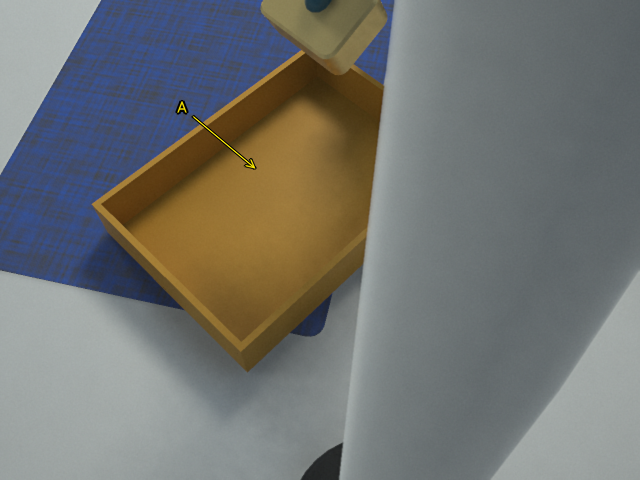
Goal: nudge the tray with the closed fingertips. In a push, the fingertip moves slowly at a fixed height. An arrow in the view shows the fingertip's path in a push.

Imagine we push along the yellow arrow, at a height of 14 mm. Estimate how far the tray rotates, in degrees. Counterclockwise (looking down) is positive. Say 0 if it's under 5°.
0
